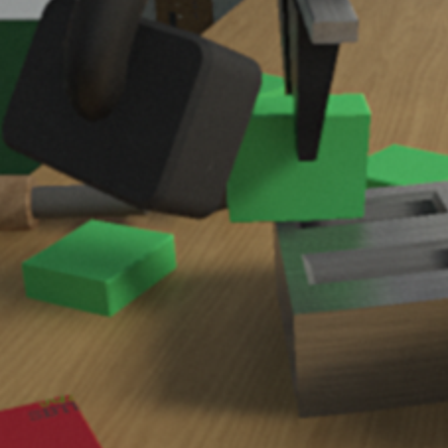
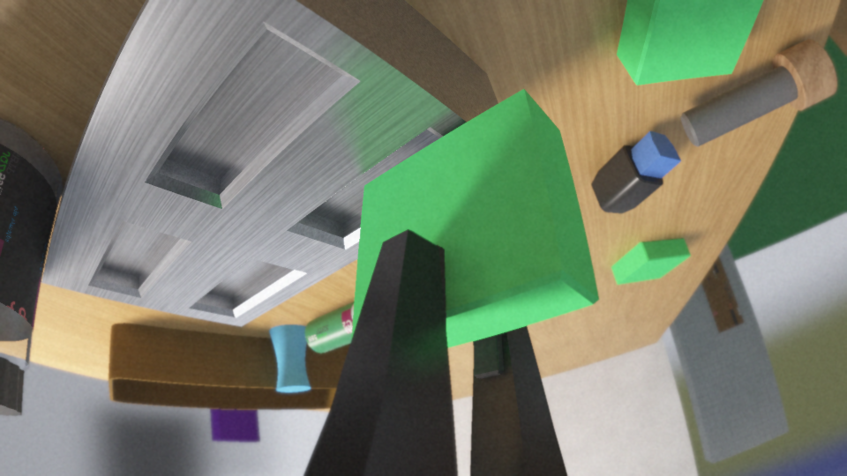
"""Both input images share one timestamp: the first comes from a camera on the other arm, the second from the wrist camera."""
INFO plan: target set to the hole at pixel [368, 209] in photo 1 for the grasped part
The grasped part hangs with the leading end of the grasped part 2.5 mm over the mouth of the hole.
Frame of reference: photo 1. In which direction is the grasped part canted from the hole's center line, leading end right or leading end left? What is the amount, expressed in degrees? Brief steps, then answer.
Leading end at [294, 211]
10 mm back along its center line: [295, 182]
If it were straight, that would be at [292, 180]
The difference has a component of 3.2 px right
At about 3.36 px/mm, that's 3.2 / 3.36 = 1.0 mm
Its tail end leans asin(1.0 / 10) = 6° that way, so its leading end points left
Answer: left, 6 degrees

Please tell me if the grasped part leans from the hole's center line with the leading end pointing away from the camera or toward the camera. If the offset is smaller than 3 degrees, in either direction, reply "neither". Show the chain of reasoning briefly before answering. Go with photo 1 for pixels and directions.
If it were straight, the grasped part would be seen about 67° from end-on
It's seen about 58° from end-on
Its tail end leans 67 - 58 = 9° toward the camera, so its leading end points away from the camera
Answer: away

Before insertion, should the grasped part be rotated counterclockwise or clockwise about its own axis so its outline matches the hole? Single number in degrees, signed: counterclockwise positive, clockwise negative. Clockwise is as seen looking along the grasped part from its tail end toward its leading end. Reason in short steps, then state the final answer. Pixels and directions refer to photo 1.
Across its leading end, its midline runs from [230, 213] to [357, 208]
Matched to the hole, that would run from [230, 212] to [357, 209]
So it's rolled about 1° counterclockwise
Answer: -1

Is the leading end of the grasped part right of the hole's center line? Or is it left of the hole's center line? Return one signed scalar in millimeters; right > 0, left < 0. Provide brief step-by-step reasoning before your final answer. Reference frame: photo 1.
Leading end at [294, 211], hole at [368, 209]
Gap along the axis ≈ 2.5 mm
Pushed straight in, it lands at [294, 218]
Its miss has a component of 73.9 px left
Scale that way ≈ 3.3 px/mm
Offset = 73.9 / 3.3 = 22.4 mm
Answer: -22.4

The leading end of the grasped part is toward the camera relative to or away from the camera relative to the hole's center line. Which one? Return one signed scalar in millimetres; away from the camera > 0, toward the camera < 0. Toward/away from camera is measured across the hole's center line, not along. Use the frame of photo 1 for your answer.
-3.9

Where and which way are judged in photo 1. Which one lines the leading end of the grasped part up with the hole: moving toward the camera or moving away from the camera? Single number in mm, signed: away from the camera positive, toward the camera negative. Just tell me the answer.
3.9
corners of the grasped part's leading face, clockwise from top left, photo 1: [229, 203], [353, 198], [360, 218], [232, 223]
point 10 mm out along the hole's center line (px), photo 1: [367, 178]
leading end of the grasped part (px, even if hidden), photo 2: [456, 155]
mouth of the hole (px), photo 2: [379, 199]
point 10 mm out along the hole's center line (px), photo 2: [384, 237]
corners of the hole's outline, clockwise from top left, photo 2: [297, 229], [428, 136], [473, 166], [344, 244]
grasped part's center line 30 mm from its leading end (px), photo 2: [464, 294]
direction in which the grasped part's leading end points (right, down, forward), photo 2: [0.00, -0.85, 0.53]
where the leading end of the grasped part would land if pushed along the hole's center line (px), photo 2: [453, 145]

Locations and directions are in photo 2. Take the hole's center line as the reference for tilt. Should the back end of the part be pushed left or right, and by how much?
Right, 9°

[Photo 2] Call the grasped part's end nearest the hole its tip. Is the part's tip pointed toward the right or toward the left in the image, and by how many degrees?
Toward the right, 9°
